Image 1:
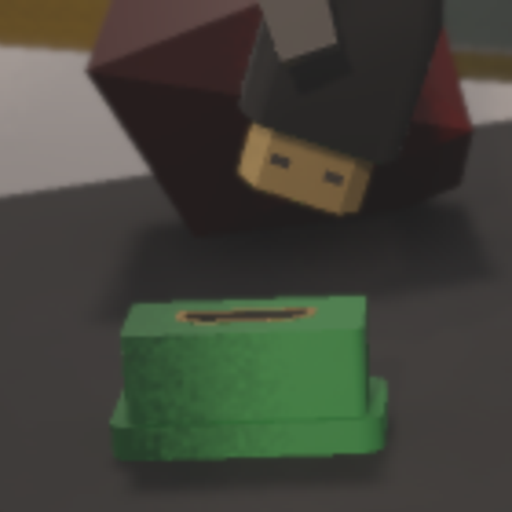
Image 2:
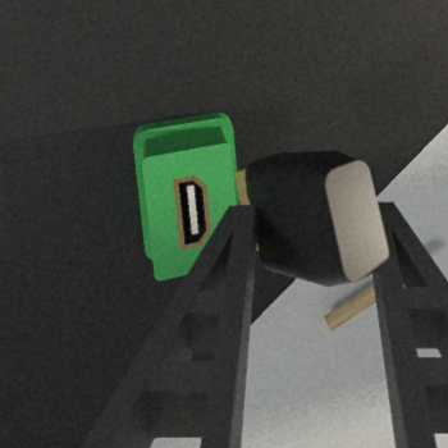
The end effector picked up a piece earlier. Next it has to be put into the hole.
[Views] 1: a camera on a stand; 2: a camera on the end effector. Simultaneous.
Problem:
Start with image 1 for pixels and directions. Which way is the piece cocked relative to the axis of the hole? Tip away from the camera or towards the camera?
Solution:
away

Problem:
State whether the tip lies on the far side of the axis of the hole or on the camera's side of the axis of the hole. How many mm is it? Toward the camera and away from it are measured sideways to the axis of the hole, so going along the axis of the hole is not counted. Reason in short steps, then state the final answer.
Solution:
Image 1: tip at (298,191), hole at (245,316)
Image 2: tip at (251,206), hole at (193,211)
Let g be the gap along the axis, d the offset away from image 1's camera, and s the offset to the right in image 1
s ≈ 6.9 mm
In image 1 it looks 13.1 mm out along the axis: 0.98 g + 0.2 d = 13.1
In image 2 it looks 10.8 mm across the axis (right is positive): -1.0 d - 0.01 s = 10.8
Solving: g = 15.6 mm, d = -10.9 mm
Final answer: 10.9 mm to the camera's side

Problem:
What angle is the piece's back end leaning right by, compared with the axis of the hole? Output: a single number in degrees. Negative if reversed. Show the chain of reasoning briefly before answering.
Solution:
Tip at (298,191)
20 mm back along its center line: (348,32)
If it were straight, that would be at (288,1)
The difference has a component of 57.6 px right
At about 9.16 px/mm, that's 57.6 / 9.16 = 6.3 mm
Its back end leans asin(6.3 / 20) = 18° that way, so its tip points left
Final answer: 18

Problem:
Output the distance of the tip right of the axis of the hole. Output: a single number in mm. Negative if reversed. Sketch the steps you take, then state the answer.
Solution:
Tip at (298,191), hole at (245,316)
Gap along the axis ≈ 15.5 mm
Pushed straight in, it lands at (305,332)
Its miss has a component of 59.4 px right
Scale that way ≈ 8.56 px/mm
Offset = 59.4 / 8.56 = 6.9 mm
Final answer: 6.9
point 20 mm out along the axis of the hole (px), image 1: (234,137)
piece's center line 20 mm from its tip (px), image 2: (311,213)
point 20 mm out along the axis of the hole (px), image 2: (202,269)
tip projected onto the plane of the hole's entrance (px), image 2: (237,169)

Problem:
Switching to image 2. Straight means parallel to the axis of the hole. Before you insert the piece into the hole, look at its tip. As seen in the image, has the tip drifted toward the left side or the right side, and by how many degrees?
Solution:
The left side, 24 degrees

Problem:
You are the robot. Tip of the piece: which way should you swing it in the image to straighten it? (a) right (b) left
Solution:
a
